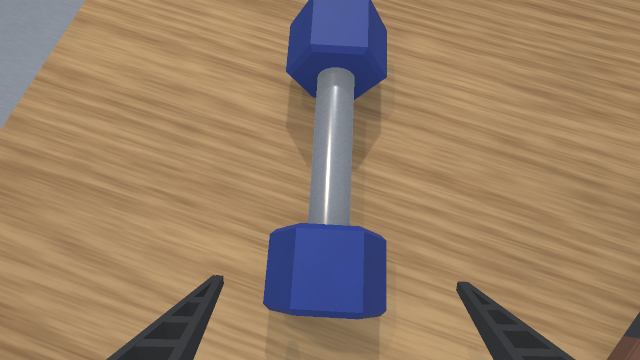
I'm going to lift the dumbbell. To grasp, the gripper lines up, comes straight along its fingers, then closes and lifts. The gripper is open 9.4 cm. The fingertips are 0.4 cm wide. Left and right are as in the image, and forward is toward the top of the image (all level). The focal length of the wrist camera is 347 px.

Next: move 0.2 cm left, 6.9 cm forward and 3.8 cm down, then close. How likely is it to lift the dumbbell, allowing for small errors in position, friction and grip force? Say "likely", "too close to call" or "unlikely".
unlikely

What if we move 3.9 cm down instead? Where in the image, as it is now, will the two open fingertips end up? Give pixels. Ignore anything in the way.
[243, 280] and [426, 285]

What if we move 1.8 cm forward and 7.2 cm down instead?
[255, 251] and [407, 255]

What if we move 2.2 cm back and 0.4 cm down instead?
[221, 338] and [459, 344]

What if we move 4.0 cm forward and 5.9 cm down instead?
[253, 210] and [410, 214]
